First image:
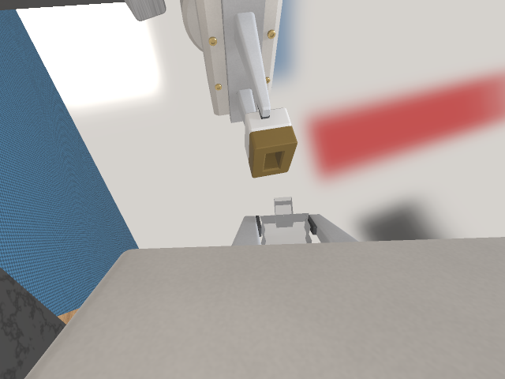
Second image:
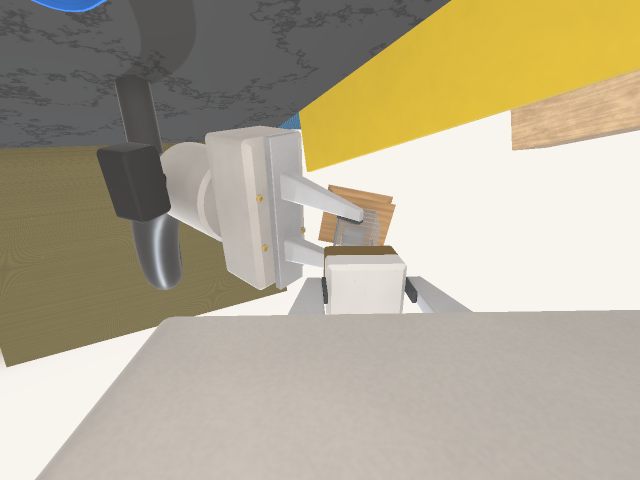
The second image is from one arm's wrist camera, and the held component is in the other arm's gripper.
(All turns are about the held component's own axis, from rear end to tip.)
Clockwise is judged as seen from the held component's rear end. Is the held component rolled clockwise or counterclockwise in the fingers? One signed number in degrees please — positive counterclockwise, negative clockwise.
9.7

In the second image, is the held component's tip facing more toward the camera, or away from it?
toward

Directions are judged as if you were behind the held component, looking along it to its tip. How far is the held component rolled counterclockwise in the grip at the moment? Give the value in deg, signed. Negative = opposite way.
9.7

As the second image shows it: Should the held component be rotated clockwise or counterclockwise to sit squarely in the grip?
counterclockwise

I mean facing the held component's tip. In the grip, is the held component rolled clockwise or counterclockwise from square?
clockwise
